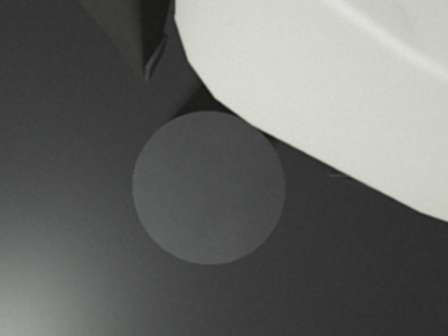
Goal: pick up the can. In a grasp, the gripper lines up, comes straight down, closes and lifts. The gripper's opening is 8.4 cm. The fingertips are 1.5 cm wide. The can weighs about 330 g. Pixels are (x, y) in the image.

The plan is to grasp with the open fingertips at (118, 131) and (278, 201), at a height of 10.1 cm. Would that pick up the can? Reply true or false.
true
